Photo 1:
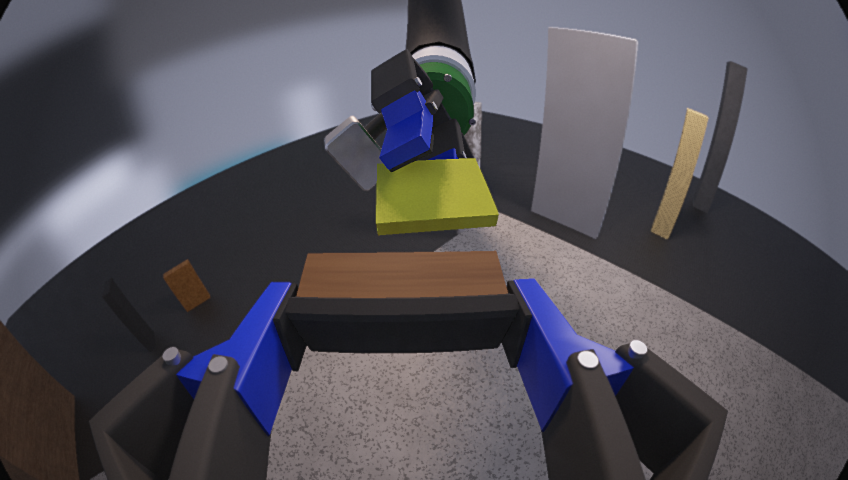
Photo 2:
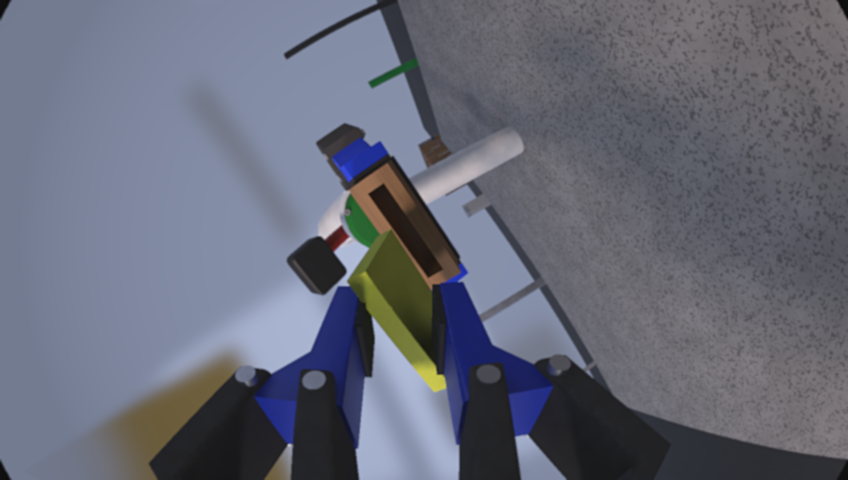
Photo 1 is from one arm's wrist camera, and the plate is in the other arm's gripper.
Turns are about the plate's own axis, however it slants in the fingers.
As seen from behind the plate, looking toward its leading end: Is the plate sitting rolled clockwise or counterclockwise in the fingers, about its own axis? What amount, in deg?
30° counterclockwise

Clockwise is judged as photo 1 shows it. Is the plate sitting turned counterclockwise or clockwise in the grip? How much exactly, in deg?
30° clockwise
